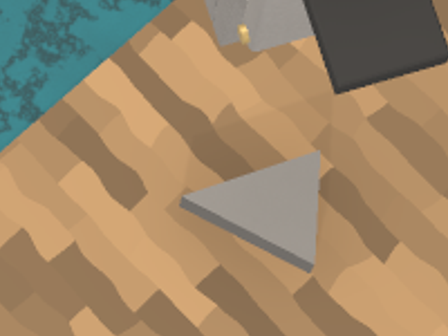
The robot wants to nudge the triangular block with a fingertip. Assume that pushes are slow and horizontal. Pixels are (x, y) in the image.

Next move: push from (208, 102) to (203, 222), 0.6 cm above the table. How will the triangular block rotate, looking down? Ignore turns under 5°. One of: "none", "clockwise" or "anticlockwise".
anticlockwise
